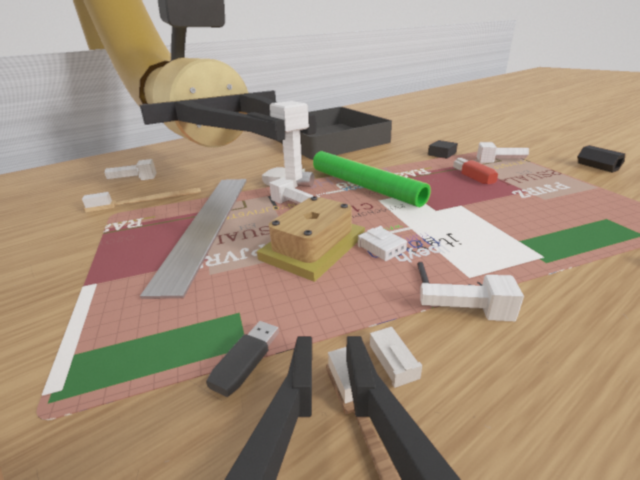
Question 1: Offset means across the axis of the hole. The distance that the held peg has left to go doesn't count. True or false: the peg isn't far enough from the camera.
False
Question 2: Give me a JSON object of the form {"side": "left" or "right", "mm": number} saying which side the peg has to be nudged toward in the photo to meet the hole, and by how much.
{"side": "right", "mm": 11.0}
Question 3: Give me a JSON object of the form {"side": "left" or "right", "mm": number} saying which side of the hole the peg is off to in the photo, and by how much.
{"side": "left", "mm": 11.0}
